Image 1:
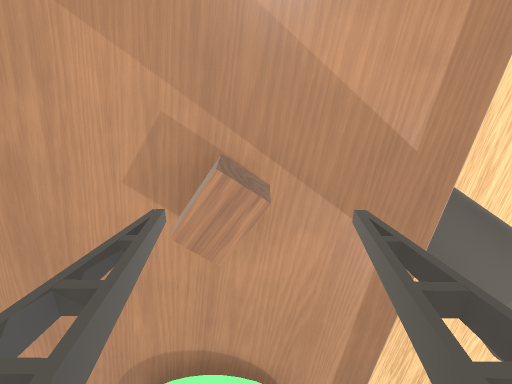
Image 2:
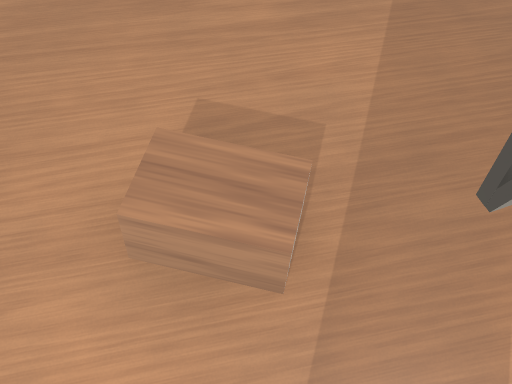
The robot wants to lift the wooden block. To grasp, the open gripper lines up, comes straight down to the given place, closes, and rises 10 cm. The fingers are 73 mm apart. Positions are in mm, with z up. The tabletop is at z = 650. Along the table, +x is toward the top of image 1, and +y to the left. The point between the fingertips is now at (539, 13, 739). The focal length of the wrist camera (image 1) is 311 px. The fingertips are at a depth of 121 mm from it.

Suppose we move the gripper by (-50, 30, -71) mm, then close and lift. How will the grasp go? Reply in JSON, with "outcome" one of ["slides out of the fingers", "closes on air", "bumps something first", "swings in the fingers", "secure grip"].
{"outcome": "secure grip"}

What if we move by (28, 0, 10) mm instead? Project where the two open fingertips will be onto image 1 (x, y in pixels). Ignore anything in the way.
(147, 154) and (372, 155)

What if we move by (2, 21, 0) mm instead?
(110, 210) and (298, 210)
